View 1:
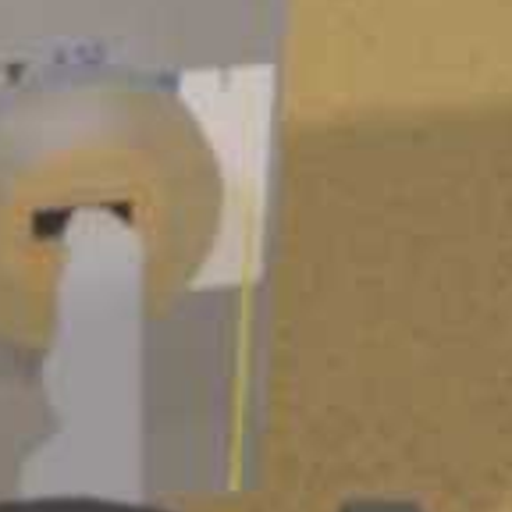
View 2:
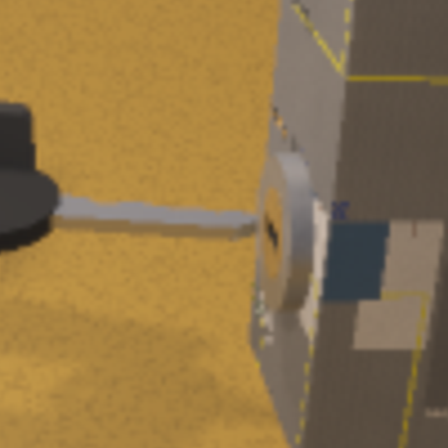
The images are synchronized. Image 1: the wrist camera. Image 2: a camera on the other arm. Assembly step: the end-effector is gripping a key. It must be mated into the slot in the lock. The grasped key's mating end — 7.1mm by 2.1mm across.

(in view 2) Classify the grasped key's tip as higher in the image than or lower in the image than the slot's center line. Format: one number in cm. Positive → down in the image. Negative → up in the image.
-0.12

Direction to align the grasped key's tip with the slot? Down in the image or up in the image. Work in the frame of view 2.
Down

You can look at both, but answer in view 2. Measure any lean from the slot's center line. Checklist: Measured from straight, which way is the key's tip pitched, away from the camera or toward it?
The tip is pitched 14° toward the camera.

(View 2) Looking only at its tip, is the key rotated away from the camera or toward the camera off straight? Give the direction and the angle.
Toward the camera, 14°

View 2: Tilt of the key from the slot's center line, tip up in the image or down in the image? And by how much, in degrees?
Down, 4°

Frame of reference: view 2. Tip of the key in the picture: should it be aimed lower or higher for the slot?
higher

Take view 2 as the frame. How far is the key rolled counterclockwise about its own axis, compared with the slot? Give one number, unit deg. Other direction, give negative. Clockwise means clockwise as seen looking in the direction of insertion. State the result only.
0

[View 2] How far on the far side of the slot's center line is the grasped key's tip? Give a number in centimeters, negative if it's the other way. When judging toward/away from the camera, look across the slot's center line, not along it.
-0.06

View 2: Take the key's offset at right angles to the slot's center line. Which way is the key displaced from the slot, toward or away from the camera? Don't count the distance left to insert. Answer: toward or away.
toward

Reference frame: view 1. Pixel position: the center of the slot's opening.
(82, 219)

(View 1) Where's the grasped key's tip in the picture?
(90, 220)

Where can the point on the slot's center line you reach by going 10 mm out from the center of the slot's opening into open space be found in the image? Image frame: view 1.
(114, 301)

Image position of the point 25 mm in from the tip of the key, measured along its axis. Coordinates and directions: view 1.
(79, 481)

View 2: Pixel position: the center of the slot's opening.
(272, 233)

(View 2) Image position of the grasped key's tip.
(257, 224)

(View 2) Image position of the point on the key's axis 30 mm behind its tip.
(43, 210)

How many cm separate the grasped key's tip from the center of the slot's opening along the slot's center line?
0.23 cm

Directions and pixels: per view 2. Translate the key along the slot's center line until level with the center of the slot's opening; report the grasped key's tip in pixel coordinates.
(273, 224)

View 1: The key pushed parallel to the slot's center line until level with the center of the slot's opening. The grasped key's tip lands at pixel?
(83, 203)

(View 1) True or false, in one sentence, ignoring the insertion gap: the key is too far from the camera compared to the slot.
False, it is not too far from the camera.

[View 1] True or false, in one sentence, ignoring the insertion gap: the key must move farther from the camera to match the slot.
True, it must move farther from the camera.

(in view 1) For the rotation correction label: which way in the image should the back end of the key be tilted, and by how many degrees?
Right, 14°

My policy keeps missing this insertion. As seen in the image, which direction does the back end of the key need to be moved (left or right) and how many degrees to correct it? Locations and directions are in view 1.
Right, 14 degrees
